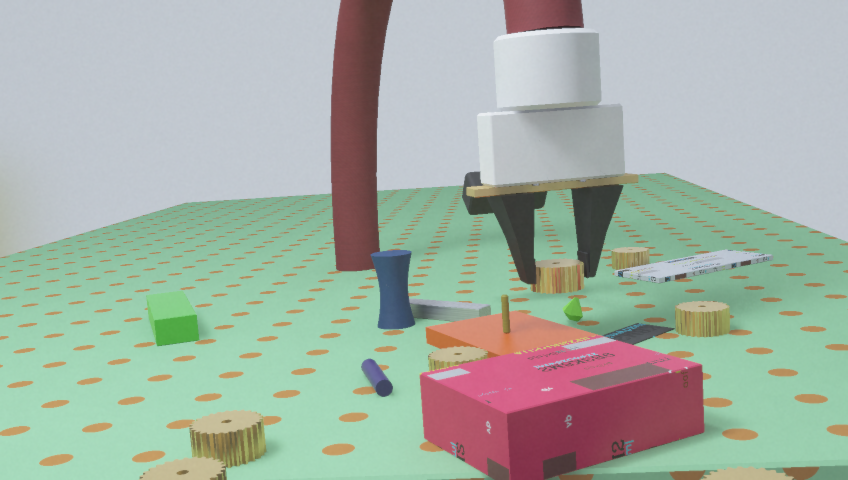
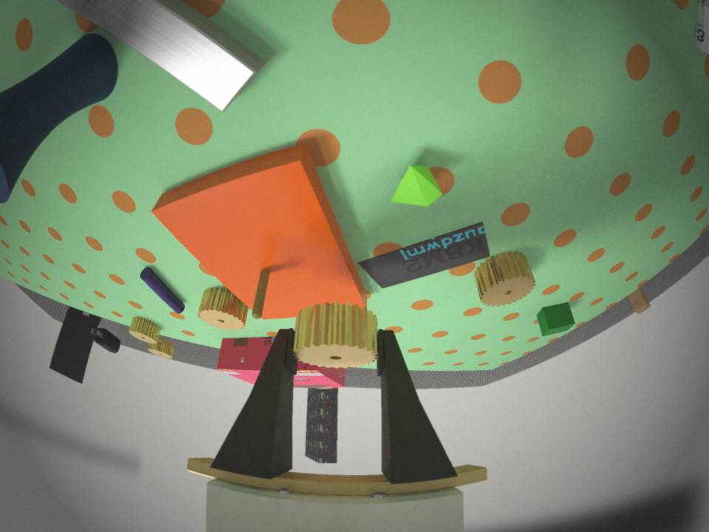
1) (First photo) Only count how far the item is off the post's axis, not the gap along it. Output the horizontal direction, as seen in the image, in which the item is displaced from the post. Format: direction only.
right
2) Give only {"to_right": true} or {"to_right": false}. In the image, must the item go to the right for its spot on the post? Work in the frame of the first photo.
{"to_right": false}
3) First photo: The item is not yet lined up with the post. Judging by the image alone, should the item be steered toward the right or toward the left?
Toward the left
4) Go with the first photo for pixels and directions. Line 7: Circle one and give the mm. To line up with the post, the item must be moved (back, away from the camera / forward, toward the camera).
Forward, toward the camera, 13.1 mm
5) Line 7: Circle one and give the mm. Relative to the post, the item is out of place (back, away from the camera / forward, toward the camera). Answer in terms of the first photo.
Back, away from the camera, 13.1 mm
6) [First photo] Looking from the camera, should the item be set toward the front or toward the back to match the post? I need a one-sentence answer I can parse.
It should be set toward the front.
